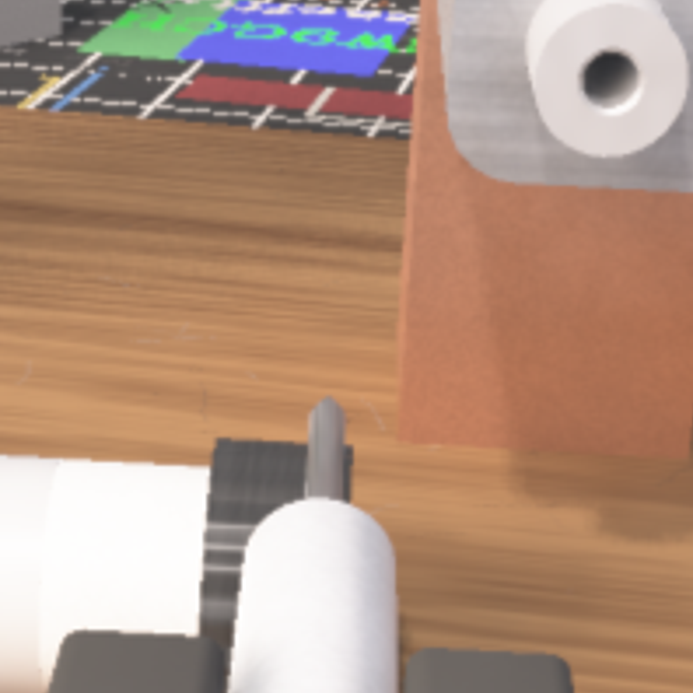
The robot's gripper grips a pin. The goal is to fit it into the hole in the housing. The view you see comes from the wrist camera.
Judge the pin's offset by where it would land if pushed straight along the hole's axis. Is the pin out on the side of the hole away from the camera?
Yes
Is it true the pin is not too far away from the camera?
No
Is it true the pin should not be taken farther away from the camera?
Yes
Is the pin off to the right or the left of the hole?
It's off to the left.
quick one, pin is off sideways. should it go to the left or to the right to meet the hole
to the right
